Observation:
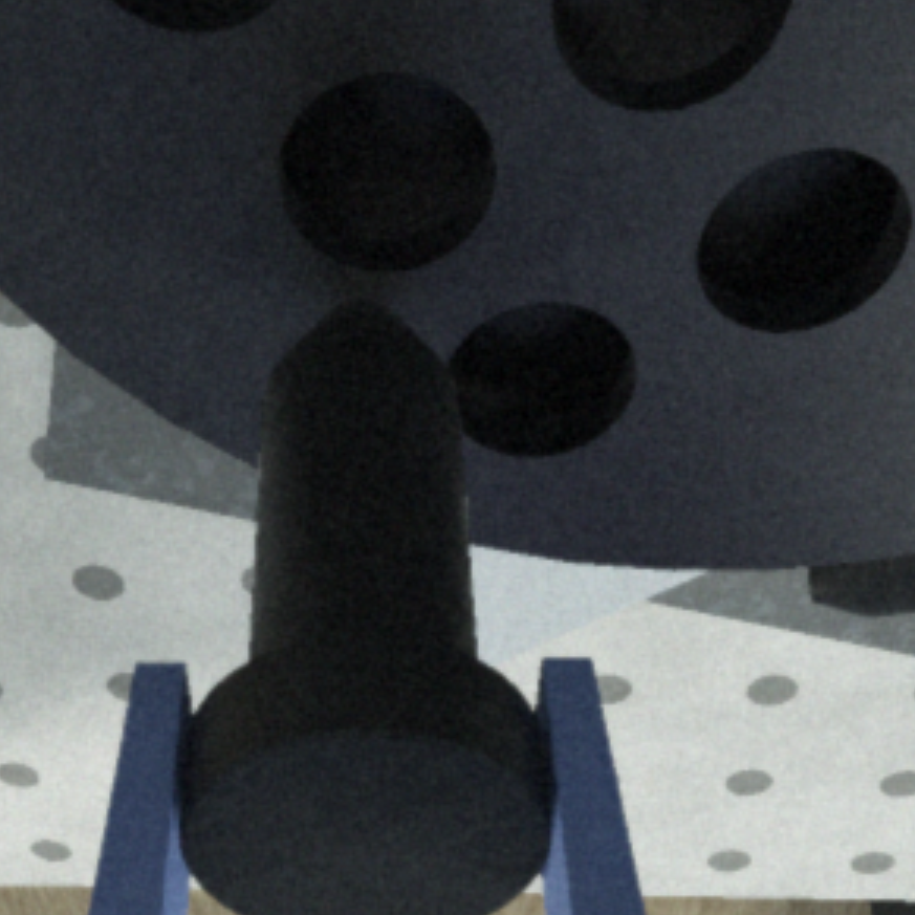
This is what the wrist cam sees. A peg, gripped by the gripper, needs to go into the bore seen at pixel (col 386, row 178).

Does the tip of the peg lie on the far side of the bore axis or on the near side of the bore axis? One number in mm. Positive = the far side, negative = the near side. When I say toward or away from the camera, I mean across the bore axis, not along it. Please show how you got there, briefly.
Tip at [360, 335], bore at [386, 178]
Gap along the axis ≈ 6.3 mm
Pushed straight in, it lands at [359, 307]
Its miss has a component of 128.5 px to the far side
Scale that way ≈ 6.78 px/mm
Offset = 128.5 / 6.78 = 19.0 mm
So: 19.0

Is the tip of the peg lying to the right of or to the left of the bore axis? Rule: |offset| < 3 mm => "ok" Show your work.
Tip at [360, 335], bore at [386, 178]
Gap along the axis ≈ 6.3 mm
Pushed straight in, it lands at [359, 307]
Its miss has a component of 29.8 px left
Scale that way ≈ 7.73 px/mm
Offset = 29.8 / 7.73 = 3.9 mm
So: left

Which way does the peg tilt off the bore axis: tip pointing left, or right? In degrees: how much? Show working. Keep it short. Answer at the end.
Tip at [360, 335]
50 mm back along its center line: [362, 613]
If it were straight, that would be at [362, 613]
The difference has a component of 0.0 px left
At about 9.16 px/mm, that's 0.0 / 9.16 = 0.0 mm
Its tail end leans asin(0.0 / 50) = 0° that way
So: 0°

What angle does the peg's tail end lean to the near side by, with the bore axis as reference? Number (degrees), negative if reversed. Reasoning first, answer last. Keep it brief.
Tip at [360, 335]
50 mm back along its center line: [362, 613]
If it were straight, that would be at [362, 613]
The difference has a component of 0.0 px to the far side
At about 6.29 px/mm, that's 0.0 / 6.29 = 0.0 mm
Its tail end leans asin(0.0 / 50) = 0° that way
So: 0
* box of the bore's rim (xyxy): [277, 72, 495, 272]
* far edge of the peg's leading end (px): [361, 371]
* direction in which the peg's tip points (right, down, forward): [0.00, -0.76, 0.65]
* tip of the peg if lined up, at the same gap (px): [387, 205]
